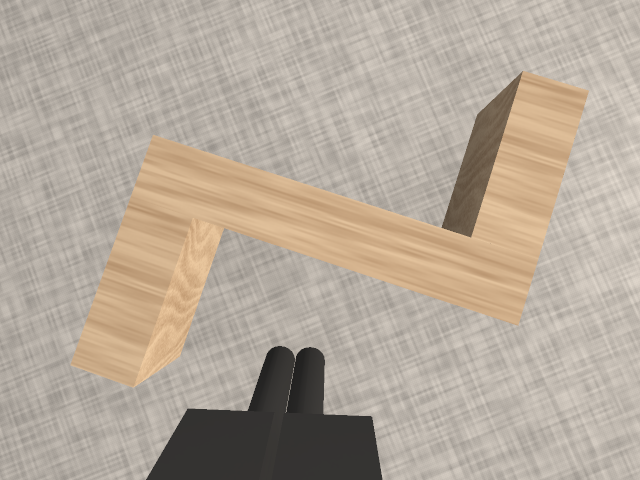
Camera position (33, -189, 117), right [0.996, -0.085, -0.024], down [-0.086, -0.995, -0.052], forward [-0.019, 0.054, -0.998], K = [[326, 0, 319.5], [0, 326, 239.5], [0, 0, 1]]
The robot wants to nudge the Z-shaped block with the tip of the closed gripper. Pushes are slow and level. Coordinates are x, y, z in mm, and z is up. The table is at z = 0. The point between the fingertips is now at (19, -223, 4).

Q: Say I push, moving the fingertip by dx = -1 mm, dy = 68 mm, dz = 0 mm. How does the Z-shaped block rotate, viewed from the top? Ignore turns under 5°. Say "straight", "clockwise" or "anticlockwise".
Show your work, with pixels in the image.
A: The push goes from (295, 359) to (275, 164).
In the image, it goes mostly up.
The center of mass is at (330, 231).
The push's line passes left of the center of mass.
Pushing up, left of the center of mass, turns it clockwise.
Answer: clockwise

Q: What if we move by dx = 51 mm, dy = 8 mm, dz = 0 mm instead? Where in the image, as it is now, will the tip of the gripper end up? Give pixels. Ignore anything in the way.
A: (442, 324)
